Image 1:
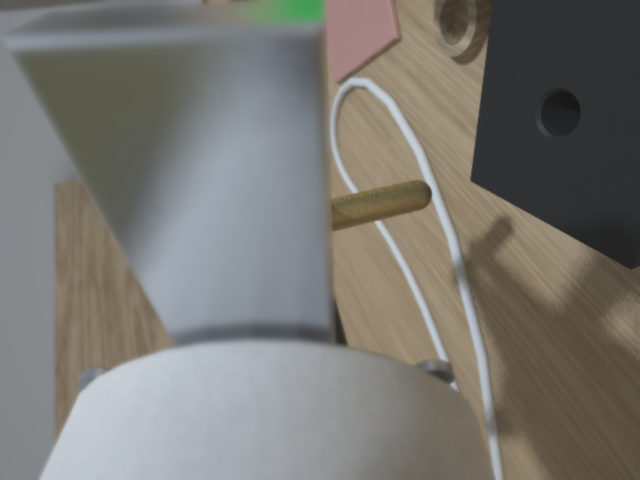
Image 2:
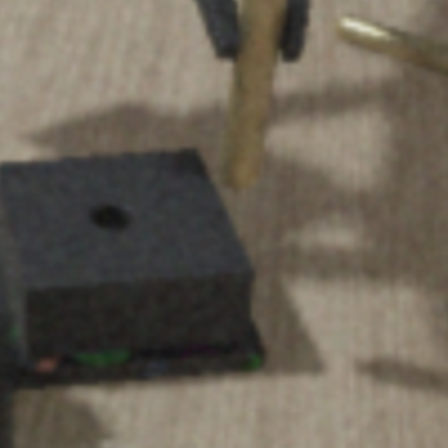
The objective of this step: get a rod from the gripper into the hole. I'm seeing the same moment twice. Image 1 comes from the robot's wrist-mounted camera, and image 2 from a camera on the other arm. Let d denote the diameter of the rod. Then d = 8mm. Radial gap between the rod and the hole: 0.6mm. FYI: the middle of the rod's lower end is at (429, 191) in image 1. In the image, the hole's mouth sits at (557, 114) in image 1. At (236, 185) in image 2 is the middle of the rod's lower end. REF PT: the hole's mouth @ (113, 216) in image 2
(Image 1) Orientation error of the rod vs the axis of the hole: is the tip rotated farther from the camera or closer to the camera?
closer
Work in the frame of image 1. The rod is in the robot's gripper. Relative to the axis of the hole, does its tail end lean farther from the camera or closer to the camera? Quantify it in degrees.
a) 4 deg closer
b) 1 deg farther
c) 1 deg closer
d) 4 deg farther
d
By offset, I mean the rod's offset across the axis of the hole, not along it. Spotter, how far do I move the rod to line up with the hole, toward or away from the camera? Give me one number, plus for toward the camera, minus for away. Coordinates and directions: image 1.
+24.8 mm
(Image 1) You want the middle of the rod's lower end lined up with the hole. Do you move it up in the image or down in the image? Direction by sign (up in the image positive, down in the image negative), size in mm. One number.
+8.6
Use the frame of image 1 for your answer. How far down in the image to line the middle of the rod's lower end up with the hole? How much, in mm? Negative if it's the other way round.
-8.6
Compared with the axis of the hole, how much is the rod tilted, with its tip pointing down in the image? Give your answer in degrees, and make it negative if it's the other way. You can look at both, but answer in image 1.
+3
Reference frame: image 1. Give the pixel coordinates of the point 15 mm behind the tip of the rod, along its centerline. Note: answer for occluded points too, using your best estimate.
(376, 204)
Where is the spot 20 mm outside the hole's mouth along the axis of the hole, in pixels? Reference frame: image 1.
(477, 136)
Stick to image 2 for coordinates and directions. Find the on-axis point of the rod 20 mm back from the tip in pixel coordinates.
(248, 103)
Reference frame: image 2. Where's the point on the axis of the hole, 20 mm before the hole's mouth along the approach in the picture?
(118, 136)
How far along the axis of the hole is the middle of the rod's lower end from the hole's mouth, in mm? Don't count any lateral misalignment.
17.6 mm
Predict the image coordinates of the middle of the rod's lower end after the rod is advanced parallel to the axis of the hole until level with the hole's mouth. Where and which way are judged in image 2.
(228, 256)
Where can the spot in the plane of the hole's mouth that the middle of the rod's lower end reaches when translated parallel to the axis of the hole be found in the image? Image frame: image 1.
(485, 174)
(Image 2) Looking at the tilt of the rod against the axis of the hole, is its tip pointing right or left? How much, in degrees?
1 deg left
